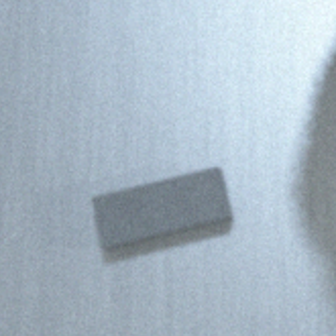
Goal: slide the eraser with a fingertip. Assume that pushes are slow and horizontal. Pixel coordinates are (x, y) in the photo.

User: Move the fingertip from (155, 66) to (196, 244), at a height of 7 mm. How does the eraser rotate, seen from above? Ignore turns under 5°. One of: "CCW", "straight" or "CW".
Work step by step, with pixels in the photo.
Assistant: In the photo, it goes mostly down.
The center of mass is at (163, 208).
The push's line passes right of the center of mass.
Pushing down, right of the center of mass, turns it clockwise.
Answer: CW
